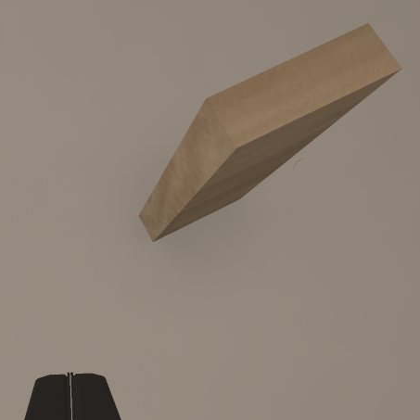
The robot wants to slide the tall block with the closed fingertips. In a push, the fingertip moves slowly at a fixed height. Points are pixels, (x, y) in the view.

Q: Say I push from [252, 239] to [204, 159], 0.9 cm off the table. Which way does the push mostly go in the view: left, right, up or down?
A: up

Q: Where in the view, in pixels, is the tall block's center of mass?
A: [228, 165]

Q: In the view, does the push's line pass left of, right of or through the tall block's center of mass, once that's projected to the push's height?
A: Right of it

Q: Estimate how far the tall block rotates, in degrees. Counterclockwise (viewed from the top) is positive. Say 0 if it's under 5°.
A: 51
